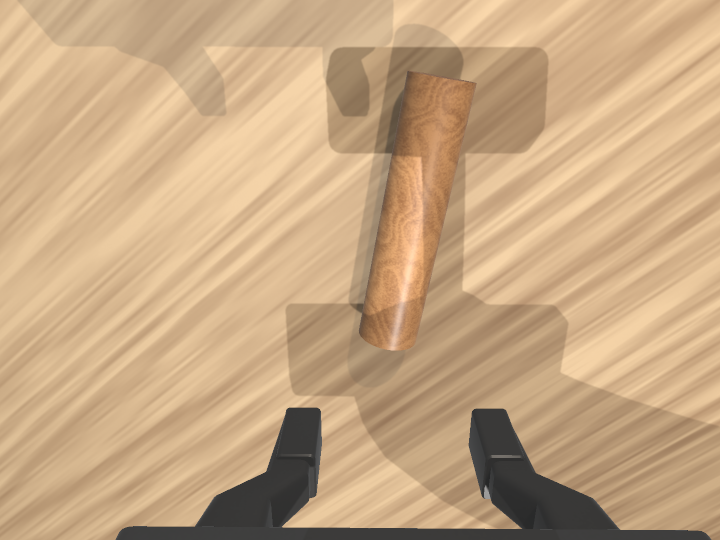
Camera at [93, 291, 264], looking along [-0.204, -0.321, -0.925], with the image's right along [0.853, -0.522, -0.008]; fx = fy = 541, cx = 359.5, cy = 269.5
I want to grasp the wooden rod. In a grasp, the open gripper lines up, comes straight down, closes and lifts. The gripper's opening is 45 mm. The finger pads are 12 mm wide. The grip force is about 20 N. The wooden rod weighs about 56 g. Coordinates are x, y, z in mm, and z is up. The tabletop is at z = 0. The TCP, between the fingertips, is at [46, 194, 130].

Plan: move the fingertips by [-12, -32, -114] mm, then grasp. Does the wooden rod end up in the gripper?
Yes

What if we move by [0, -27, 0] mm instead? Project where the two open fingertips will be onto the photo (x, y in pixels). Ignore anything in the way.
[367, 485] and [508, 486]

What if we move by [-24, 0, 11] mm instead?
[250, 486] and [403, 487]

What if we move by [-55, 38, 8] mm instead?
[88, 431] and [244, 432]
